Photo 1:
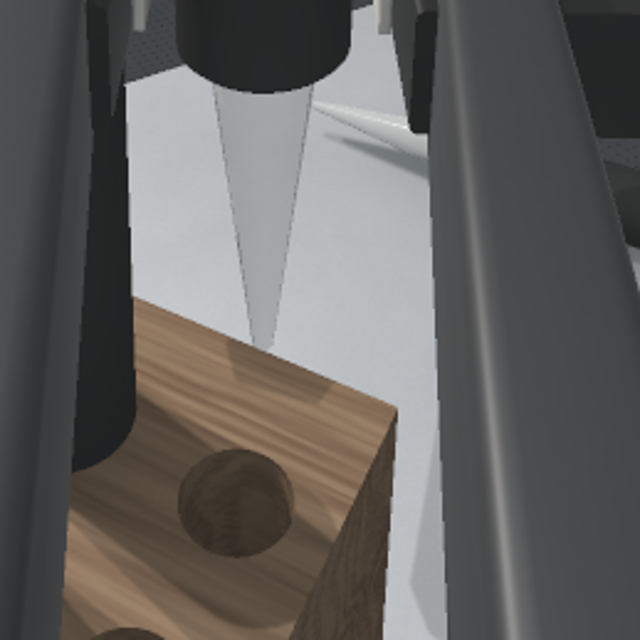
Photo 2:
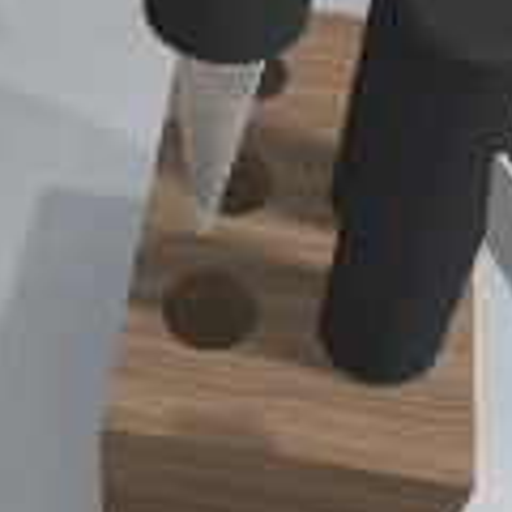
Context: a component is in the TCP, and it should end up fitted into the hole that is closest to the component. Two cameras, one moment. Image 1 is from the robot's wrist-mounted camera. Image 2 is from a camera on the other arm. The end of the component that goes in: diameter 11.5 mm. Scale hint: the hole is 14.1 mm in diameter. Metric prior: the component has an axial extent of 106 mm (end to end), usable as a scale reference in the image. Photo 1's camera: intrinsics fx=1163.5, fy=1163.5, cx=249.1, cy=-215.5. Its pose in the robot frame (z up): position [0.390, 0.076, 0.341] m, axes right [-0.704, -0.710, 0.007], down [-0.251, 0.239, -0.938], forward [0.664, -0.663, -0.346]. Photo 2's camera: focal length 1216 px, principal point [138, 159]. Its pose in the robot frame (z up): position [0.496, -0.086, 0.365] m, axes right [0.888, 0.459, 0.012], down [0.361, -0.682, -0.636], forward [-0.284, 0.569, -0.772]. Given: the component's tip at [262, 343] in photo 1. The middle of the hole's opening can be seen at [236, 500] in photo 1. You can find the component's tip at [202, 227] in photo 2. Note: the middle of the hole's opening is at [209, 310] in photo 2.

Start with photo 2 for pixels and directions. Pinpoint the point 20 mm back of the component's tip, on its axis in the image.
[212, 127]
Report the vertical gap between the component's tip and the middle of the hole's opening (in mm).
23 mm
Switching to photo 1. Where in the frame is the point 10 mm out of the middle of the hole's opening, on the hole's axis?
[236, 438]
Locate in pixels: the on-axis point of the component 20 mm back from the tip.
[262, 199]
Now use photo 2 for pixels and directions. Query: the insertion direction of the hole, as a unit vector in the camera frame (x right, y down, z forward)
[-0.01, 0.64, 0.77]
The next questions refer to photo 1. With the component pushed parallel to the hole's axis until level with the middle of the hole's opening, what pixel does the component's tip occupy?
[260, 491]
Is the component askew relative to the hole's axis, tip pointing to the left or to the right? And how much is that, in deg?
right, 1°
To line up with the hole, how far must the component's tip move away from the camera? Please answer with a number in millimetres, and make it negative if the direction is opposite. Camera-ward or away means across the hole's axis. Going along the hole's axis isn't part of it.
-1
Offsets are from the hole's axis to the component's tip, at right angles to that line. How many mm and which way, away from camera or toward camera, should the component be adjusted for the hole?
1 mm toward the camera.
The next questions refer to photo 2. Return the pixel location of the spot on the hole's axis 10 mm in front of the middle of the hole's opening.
[213, 271]
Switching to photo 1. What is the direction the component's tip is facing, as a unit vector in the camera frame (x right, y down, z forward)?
[0.00, 0.94, 0.34]
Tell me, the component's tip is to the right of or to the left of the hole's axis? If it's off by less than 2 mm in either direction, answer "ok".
right
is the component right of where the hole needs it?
yes
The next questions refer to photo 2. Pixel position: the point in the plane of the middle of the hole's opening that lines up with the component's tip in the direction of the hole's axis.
[194, 321]
